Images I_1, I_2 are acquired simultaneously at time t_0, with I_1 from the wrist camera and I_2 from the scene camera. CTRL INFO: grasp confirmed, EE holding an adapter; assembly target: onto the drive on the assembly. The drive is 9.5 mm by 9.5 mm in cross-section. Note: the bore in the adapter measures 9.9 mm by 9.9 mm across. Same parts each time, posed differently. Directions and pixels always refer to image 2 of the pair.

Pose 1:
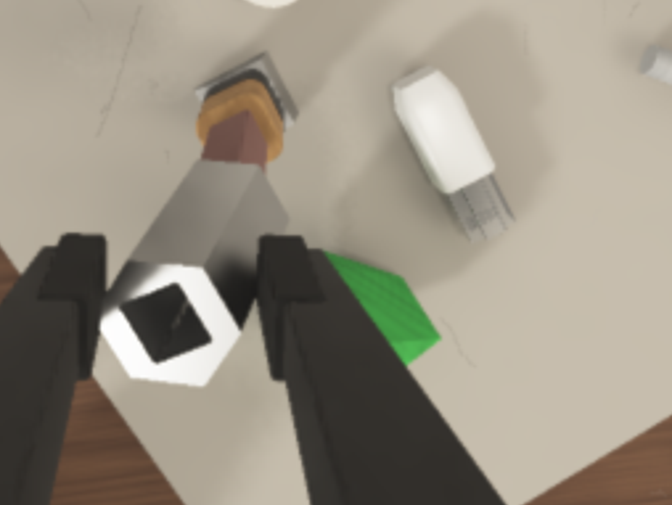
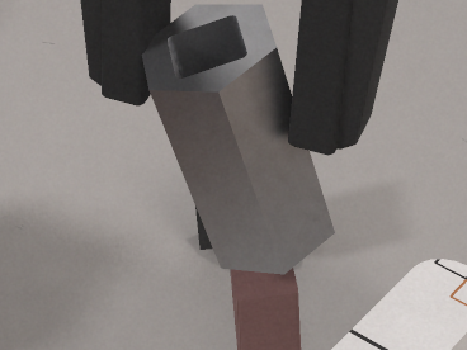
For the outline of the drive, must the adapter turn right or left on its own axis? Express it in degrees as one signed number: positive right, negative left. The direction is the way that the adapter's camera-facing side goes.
-2

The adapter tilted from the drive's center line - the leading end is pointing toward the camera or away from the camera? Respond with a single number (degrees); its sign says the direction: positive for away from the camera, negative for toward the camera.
2
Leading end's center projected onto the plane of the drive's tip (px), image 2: [274, 267]
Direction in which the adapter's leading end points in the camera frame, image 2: [0.34, 0.68, 0.65]

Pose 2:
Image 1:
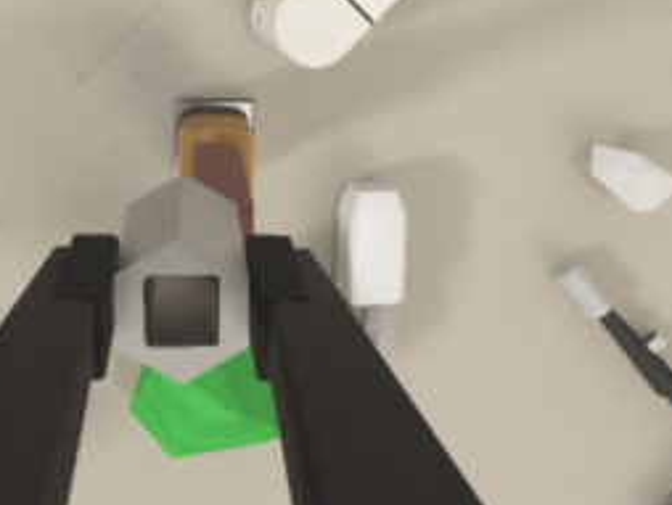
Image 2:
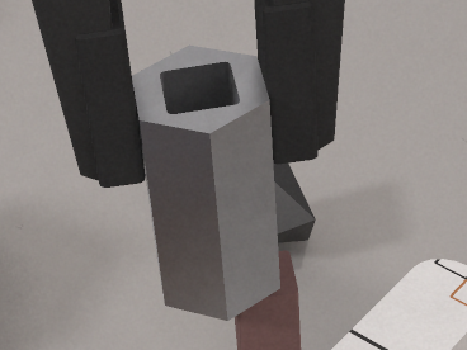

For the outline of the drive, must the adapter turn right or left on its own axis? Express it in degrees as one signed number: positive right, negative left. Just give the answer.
-2

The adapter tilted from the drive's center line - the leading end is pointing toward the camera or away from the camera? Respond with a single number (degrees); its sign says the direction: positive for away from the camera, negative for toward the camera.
0
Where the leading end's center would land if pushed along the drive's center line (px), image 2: [218, 282]
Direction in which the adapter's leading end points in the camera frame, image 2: [0.14, 0.73, 0.67]

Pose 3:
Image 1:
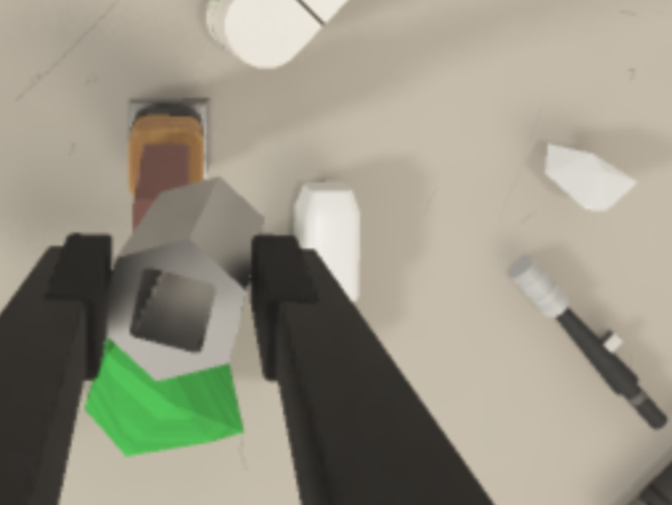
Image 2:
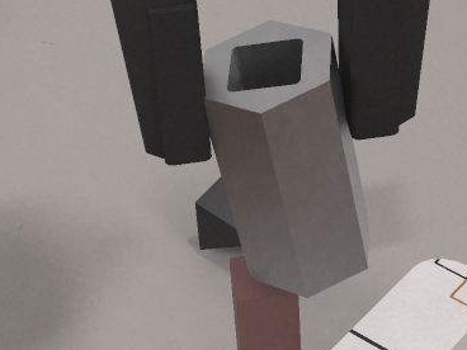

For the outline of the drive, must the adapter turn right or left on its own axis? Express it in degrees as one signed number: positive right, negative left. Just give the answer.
12

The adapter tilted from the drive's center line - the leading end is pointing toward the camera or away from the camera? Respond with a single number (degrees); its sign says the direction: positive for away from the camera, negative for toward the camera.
1
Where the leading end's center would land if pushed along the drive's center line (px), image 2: [310, 268]
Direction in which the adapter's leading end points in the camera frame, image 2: [0.28, 0.70, 0.65]
